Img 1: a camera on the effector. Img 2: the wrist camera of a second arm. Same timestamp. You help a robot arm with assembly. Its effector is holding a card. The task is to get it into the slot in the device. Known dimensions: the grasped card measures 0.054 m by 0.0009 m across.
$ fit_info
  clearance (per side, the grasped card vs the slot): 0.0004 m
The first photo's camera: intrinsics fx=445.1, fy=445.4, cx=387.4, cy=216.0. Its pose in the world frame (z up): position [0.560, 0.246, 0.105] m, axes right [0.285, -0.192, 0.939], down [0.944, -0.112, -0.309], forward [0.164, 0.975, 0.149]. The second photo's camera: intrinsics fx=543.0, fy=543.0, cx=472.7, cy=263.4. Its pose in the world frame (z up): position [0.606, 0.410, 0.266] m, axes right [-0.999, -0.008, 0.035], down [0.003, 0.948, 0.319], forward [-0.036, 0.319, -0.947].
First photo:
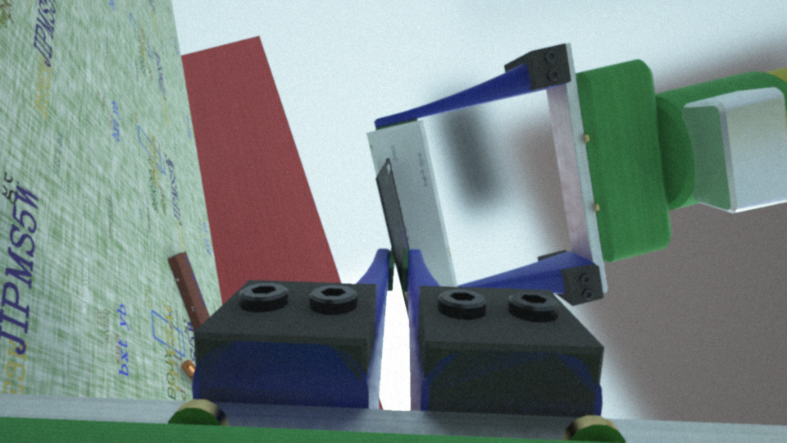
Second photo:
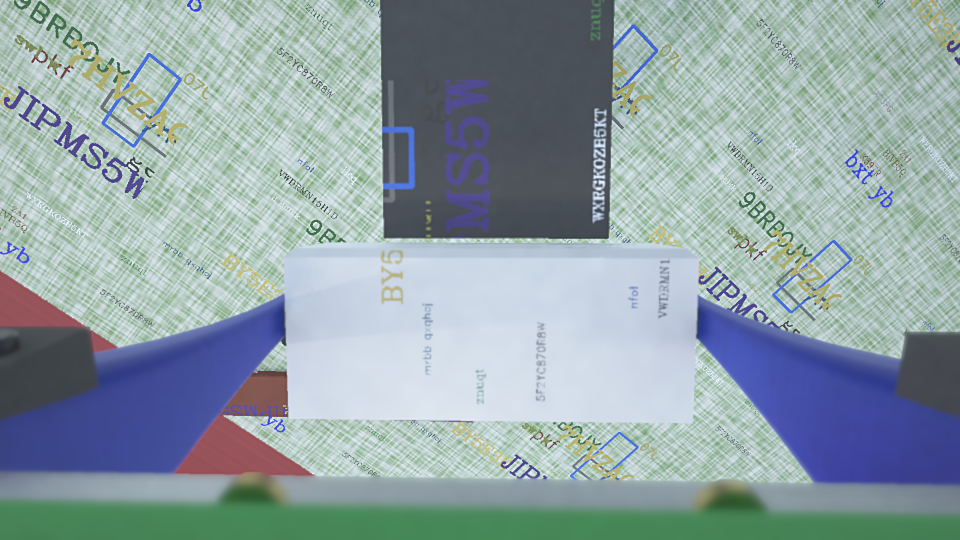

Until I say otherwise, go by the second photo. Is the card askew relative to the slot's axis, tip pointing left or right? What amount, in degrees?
0°
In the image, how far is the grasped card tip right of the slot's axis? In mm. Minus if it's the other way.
-0.2
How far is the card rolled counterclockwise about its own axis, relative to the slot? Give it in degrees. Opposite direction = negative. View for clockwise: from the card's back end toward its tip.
0
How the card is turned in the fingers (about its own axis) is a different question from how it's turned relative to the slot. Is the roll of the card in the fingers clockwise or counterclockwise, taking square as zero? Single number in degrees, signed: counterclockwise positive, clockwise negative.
14
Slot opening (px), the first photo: [400, 216]
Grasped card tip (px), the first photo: [400, 217]
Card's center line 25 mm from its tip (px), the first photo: [400, 228]
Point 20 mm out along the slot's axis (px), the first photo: [400, 224]
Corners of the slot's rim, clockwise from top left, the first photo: [385, 160], [389, 159], [414, 269], [410, 270]
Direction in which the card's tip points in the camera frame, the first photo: [0.03, -0.18, 0.98]
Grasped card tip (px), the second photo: [495, 238]
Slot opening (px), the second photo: [496, 243]
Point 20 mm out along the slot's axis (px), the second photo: [496, 159]
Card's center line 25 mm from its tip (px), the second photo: [496, 132]
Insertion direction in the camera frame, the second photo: [0.00, 1.00, 0.09]
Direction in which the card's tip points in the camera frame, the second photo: [0.00, 1.00, 0.09]
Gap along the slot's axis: 1.3 mm
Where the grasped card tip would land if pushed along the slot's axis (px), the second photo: [495, 243]
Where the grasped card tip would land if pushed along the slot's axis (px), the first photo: [400, 216]
